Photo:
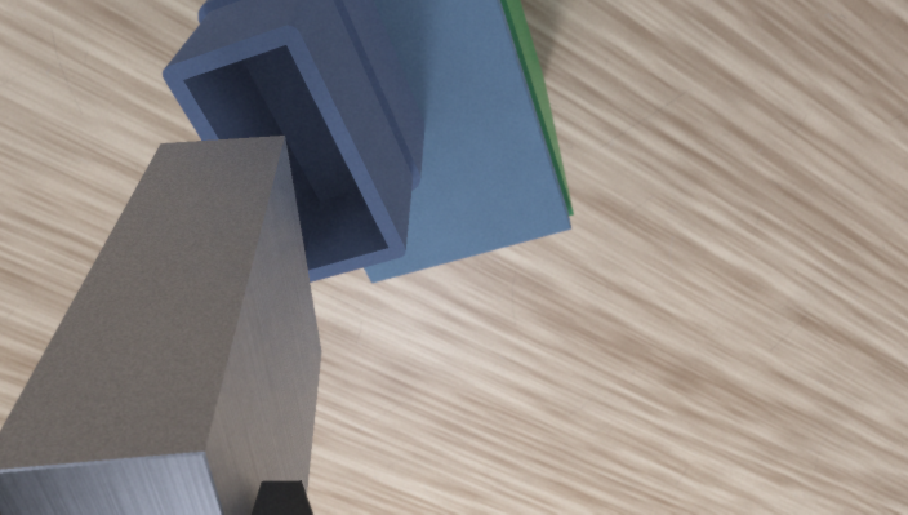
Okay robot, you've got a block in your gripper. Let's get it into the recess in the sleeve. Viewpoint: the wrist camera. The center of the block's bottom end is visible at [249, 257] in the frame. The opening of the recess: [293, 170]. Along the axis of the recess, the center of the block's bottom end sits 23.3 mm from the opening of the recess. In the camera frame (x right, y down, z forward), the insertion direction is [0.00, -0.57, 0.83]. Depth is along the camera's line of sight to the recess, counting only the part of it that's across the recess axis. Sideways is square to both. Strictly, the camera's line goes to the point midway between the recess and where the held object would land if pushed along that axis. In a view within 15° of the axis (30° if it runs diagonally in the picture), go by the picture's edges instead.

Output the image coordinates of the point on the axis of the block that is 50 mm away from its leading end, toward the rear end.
[190, 479]

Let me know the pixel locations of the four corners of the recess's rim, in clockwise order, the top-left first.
[183, 80], [286, 44], [388, 247], [299, 272]

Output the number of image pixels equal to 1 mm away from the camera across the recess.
3.9

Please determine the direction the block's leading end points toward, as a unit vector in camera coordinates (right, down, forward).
[-0.09, -0.53, 0.84]

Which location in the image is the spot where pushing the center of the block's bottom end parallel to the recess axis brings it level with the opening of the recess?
[274, 189]

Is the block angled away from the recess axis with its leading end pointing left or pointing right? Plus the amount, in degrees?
Left, 4°

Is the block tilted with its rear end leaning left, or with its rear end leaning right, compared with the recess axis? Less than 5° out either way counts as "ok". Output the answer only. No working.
ok

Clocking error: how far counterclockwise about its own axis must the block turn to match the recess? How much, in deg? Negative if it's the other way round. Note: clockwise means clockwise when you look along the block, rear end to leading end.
18

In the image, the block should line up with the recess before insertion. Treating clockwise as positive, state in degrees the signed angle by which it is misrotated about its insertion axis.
+18°

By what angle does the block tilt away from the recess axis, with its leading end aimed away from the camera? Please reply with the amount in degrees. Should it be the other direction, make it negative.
4

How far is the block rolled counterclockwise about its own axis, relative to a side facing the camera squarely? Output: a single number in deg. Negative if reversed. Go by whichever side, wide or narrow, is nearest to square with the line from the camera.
21

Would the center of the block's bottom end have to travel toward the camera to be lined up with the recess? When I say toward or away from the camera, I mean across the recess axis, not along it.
Yes

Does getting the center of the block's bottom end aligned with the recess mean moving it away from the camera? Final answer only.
No

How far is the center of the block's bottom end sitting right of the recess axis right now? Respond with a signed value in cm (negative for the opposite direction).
-0.23
